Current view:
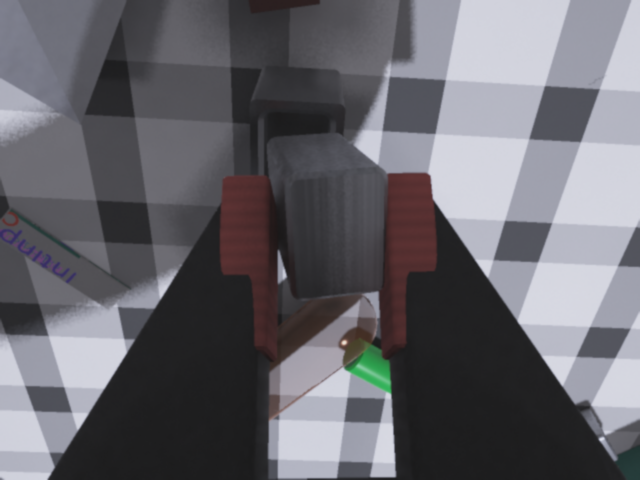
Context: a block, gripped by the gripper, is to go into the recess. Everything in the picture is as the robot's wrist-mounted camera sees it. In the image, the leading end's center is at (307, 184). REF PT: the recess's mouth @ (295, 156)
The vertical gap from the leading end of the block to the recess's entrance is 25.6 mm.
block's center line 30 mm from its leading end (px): (336, 233)
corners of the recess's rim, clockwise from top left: (263, 113), (331, 116), (325, 196), (263, 193)
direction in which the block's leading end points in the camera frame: [-0.18, -0.37, 0.91]
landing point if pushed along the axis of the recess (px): (308, 141)
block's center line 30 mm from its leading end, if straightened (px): (304, 264)
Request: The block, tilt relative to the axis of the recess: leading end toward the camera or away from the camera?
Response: away
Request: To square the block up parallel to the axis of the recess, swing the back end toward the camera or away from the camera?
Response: away
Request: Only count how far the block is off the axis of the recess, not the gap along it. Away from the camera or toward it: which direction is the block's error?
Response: Toward the camera.
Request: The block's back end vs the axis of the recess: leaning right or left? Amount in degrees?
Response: right, 9°
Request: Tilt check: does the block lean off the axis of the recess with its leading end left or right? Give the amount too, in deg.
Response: left, 9°
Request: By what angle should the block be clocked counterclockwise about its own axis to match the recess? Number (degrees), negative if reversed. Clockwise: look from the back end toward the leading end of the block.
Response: -4
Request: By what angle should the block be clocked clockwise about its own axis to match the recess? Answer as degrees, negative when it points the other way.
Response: 4
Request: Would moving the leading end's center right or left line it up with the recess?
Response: left
